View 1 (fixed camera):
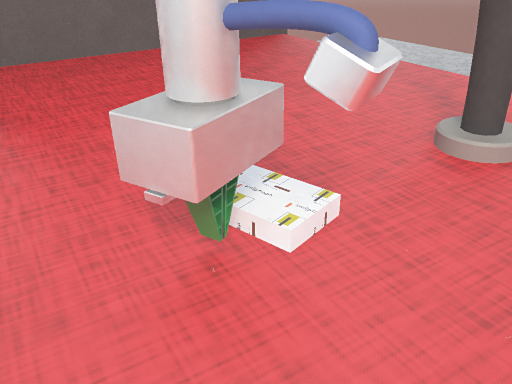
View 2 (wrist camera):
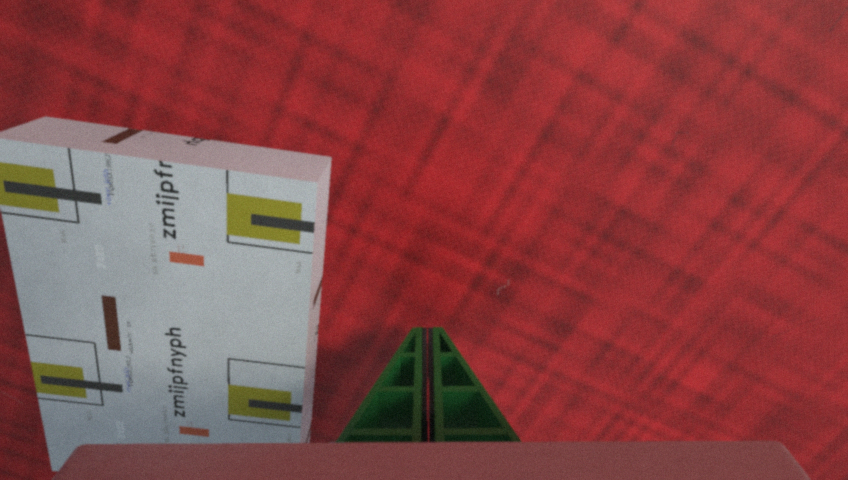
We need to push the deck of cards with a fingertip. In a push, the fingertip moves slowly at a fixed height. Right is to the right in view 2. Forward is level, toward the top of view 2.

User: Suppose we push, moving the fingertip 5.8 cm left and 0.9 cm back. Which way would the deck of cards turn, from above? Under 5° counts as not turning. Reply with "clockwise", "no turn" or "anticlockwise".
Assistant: clockwise

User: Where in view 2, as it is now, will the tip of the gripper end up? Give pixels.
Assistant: (212, 381)

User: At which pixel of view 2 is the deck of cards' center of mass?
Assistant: (182, 324)

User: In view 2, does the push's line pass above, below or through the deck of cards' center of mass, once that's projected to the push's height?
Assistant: Below it

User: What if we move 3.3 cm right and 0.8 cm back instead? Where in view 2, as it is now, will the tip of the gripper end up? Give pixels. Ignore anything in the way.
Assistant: (551, 380)

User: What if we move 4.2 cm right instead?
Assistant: (587, 355)
